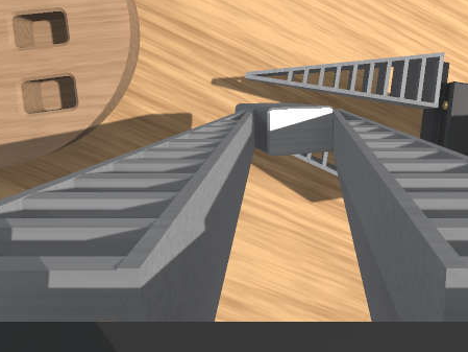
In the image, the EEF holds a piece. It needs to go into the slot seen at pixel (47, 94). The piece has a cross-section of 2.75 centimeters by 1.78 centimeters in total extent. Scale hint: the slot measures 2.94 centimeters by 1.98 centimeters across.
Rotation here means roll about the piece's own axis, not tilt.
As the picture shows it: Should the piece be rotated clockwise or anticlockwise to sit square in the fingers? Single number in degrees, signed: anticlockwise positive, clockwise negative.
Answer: -1
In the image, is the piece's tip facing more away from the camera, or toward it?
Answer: away
